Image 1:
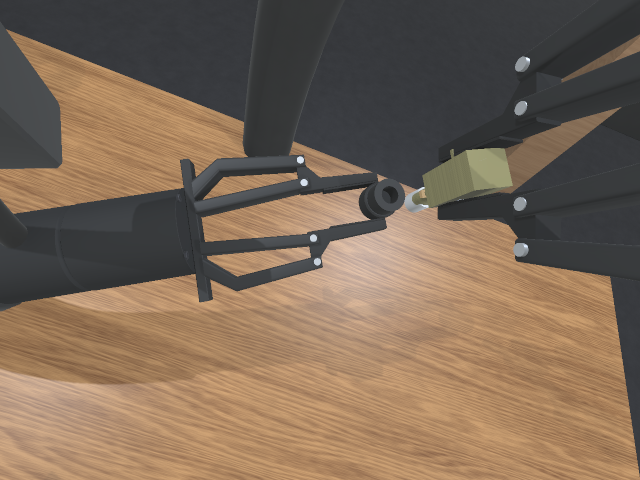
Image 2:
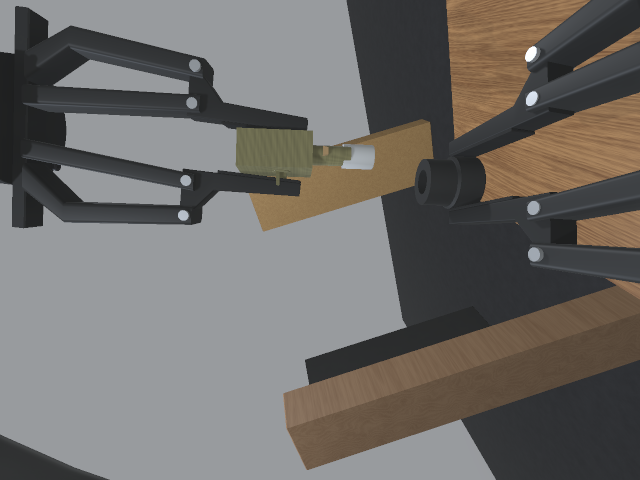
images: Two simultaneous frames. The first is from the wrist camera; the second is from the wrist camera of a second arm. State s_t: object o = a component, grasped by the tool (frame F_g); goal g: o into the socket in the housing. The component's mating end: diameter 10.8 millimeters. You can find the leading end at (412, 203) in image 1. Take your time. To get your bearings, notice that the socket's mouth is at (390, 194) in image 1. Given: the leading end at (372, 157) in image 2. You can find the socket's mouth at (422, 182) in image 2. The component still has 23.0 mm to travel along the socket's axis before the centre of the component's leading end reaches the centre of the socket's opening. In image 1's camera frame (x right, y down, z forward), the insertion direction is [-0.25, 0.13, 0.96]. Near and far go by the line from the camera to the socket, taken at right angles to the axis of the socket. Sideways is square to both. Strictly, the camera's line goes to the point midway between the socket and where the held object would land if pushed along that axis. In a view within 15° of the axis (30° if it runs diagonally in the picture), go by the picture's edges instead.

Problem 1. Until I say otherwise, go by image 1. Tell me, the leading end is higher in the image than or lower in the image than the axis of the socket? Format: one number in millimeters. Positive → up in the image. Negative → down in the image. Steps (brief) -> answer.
Leading end at (412, 203), socket at (390, 194)
Gap along the axis ≈ 23.0 mm
Pushed straight in, it lands at (394, 211)
Its miss has a component of 16.8 px down in the image
Scale that way ≈ 1.63 px/mm
Offset = 16.8 / 1.63 = 10.3 mm
Final answer: -10.3
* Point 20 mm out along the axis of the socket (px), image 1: (405, 185)
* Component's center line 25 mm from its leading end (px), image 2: (317, 155)
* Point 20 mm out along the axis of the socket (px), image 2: (379, 180)
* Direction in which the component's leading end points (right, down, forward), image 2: [1.00, 0.02, 0.07]
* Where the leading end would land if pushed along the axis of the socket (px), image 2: (421, 159)
